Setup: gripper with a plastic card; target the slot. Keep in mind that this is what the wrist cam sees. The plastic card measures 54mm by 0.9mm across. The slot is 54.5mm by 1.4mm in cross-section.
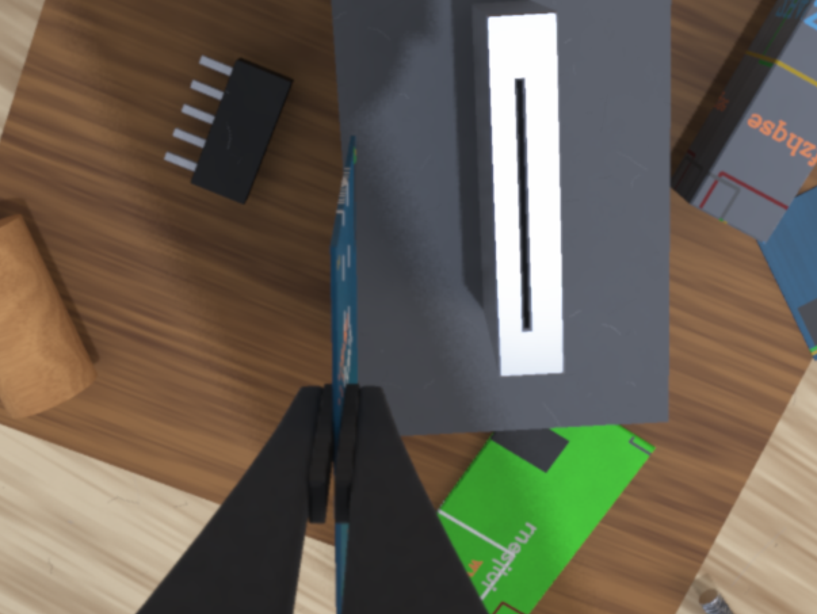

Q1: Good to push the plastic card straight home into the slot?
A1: No. Twist the plastic card 3° counterclockwise, as seen from its back end. Shift the plastic card 35.5 mm right and 8.1 mm up in the image. Then slide it straight in.
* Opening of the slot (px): (523, 208)
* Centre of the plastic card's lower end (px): (354, 271)
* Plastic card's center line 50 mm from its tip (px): (346, 356)
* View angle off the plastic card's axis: 16°
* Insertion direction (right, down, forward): [0.00, -0.27, 0.96]
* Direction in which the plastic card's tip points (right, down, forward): [-0.01, -0.26, 0.97]
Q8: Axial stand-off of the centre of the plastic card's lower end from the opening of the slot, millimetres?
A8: Can't tell exactly when looking along the axis: about 6 to 32 mm. A side view would help.
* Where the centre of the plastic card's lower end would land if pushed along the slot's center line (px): (357, 245)
